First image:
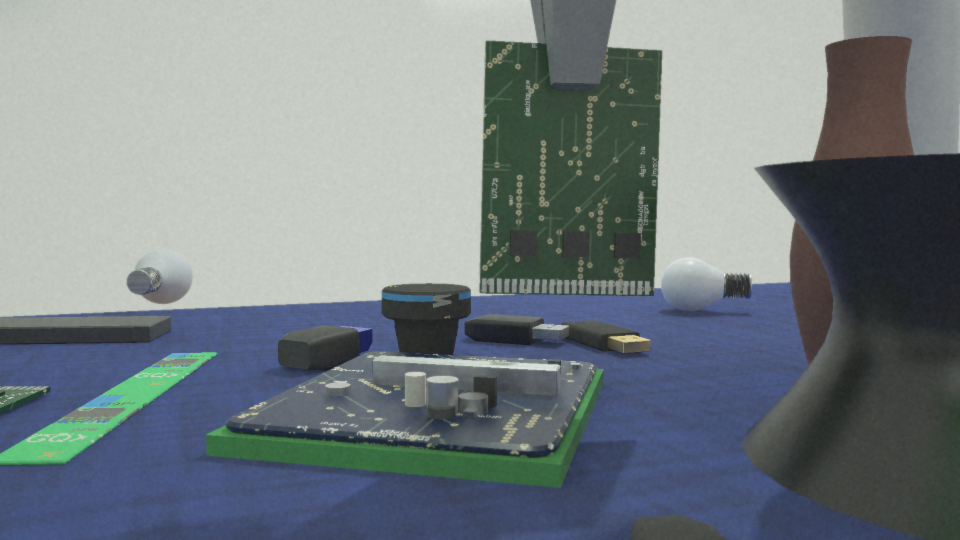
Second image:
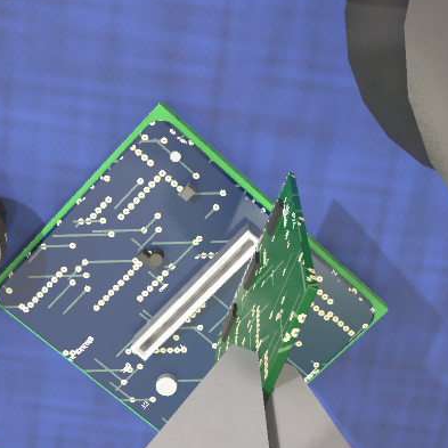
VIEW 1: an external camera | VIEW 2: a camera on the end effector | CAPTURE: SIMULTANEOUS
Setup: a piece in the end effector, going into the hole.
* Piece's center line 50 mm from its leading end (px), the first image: (573,104)
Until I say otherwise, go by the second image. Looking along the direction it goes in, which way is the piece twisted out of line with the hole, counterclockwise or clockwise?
It's twisted 21° counterclockwise out of line.
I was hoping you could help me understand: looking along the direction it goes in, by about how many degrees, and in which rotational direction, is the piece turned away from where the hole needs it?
21° counterclockwise
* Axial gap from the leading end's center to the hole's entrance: 19.0 mm
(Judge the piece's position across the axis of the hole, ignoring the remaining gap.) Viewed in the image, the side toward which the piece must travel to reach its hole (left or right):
Left
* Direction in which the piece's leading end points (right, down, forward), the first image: [-0.02, 1.00, 0.05]
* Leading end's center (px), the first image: (567,294)
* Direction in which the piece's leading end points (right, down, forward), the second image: [0.02, -0.19, 0.98]
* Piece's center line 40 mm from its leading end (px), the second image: (252,337)
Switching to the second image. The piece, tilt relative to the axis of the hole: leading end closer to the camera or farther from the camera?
Farther
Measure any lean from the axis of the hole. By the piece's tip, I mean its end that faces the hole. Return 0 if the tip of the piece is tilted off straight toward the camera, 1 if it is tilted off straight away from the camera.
1
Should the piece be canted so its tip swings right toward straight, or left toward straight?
Left
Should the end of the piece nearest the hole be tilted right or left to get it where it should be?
left
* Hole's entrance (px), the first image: (465,361)
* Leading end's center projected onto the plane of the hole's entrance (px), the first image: (566,365)
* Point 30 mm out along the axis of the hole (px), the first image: (465,252)
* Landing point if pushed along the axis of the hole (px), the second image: (254,227)
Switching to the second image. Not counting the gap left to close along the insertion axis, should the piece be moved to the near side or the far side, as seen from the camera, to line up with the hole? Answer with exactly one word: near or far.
far
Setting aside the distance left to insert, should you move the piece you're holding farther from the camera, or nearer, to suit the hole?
Farther
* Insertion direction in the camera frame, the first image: [0.00, 1.00, 0.08]
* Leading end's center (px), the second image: (255,256)
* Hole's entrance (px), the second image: (195,298)
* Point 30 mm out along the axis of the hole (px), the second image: (185,358)
